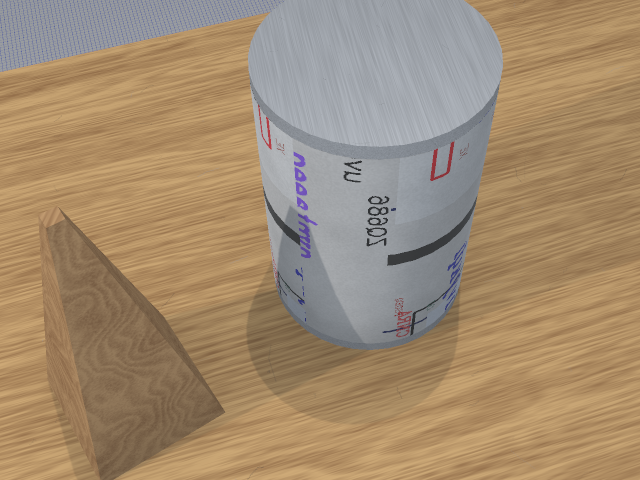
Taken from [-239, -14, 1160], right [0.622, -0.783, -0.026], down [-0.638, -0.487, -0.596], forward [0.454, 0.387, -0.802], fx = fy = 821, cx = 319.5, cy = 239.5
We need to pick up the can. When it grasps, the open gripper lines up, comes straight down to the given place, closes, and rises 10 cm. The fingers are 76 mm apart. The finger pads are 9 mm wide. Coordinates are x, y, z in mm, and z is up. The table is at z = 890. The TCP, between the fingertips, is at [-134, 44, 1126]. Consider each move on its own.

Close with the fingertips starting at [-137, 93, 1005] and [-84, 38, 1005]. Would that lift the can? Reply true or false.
false

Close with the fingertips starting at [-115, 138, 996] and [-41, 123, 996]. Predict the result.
It slips out as the fingers close.
